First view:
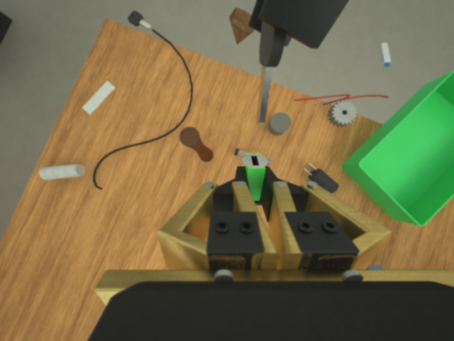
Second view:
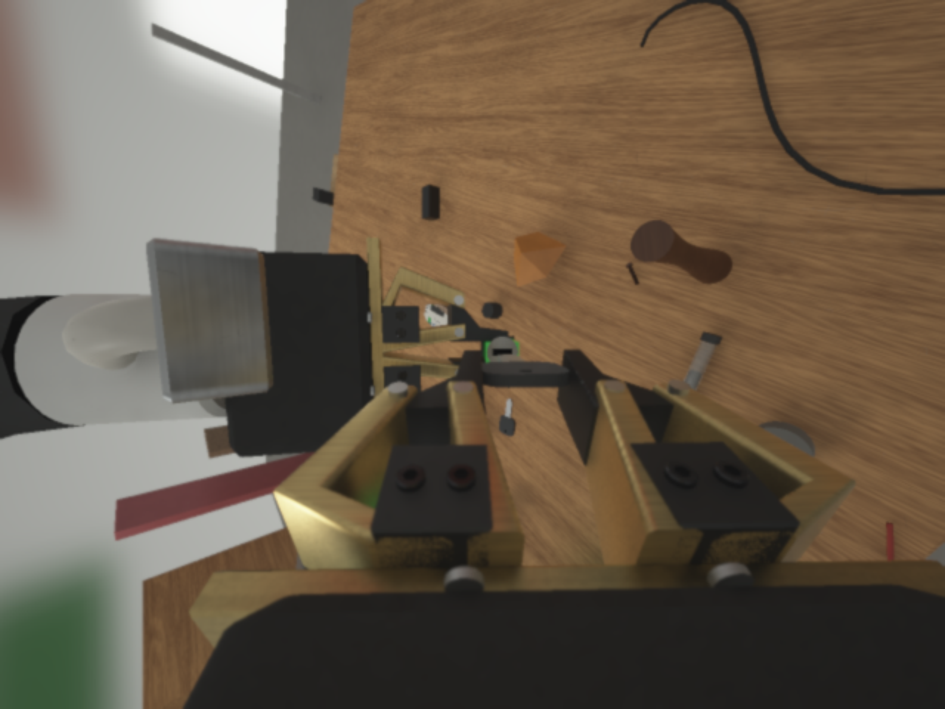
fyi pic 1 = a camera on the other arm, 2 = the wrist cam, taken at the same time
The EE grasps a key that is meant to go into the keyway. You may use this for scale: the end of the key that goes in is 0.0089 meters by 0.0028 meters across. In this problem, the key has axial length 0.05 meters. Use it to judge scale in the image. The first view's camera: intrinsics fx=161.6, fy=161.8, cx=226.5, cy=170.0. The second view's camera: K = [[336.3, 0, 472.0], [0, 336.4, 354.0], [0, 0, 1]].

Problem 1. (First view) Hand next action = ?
It's lined up and straight, so guide it straight in.
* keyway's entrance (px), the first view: (254, 160)
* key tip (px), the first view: (259, 124)
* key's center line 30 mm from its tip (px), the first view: (269, 49)
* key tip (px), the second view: (507, 357)
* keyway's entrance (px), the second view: (502, 352)
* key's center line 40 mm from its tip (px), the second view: (523, 374)
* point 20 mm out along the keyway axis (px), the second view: (507, 357)
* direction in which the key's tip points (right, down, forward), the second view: [-0.01, -0.11, 0.99]
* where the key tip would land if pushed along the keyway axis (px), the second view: (502, 352)
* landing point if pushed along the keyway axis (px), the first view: (254, 160)
